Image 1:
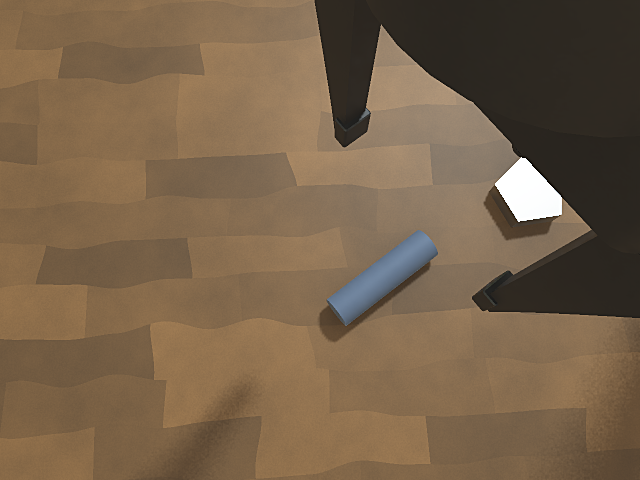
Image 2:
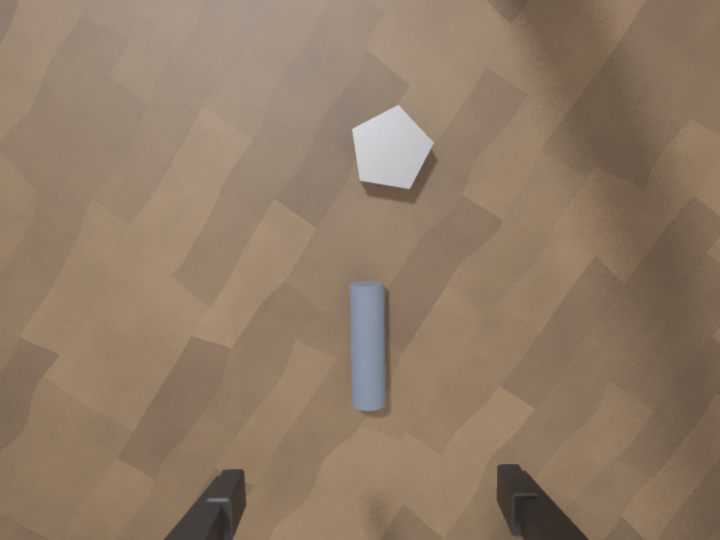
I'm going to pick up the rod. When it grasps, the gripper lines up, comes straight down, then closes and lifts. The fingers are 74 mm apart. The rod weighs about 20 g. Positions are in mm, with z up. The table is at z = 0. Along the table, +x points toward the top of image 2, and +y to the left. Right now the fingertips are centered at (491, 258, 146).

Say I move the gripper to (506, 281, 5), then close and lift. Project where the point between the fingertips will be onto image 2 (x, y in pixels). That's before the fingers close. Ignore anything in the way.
(328, 319)

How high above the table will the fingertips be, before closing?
5 mm

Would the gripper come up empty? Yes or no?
No
